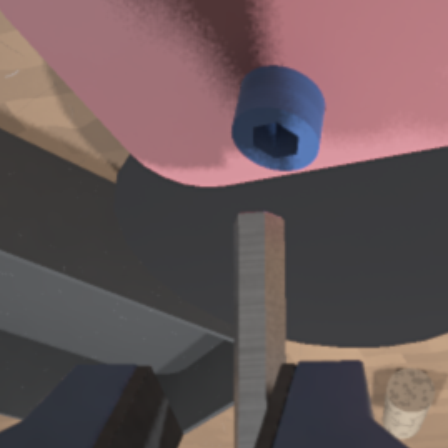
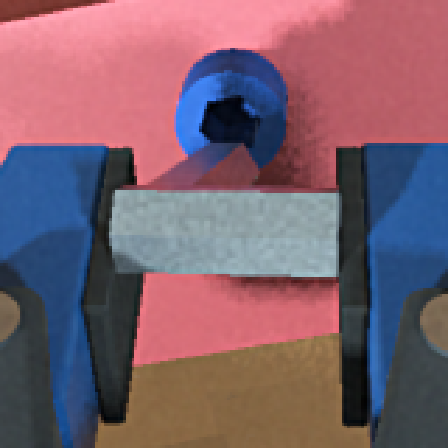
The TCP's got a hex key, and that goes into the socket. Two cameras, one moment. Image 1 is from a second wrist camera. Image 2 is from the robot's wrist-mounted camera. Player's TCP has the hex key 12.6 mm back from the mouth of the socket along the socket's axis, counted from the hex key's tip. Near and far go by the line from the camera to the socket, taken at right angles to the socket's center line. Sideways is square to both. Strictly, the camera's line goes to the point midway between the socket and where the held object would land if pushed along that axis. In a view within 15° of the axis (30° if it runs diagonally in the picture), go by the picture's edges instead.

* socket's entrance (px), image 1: [275, 141]
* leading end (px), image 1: [258, 218]
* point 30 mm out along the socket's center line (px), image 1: [239, 341]
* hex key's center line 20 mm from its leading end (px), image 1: [260, 379]
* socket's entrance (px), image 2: [230, 124]
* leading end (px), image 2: [226, 172]
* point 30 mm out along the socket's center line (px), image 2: [207, 264]
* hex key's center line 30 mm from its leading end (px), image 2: [172, 221]
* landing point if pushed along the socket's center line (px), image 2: [234, 121]
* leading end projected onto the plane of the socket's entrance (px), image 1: [272, 142]

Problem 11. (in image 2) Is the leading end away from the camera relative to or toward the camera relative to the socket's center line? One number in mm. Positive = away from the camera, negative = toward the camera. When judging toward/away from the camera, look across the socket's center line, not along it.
-0.4

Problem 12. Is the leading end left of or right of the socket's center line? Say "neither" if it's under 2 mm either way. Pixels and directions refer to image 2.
neither

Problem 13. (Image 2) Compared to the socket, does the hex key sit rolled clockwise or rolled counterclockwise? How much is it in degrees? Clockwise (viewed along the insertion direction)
clockwise, 11°

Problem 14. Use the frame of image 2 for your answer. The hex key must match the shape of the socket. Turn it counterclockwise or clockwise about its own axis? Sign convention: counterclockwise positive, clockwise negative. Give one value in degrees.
+11

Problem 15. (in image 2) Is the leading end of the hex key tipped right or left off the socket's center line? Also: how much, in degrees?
right, 6°

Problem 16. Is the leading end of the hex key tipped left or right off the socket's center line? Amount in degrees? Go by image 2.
right, 6°

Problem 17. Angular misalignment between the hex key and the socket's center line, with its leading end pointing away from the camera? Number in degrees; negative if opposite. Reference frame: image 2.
+16
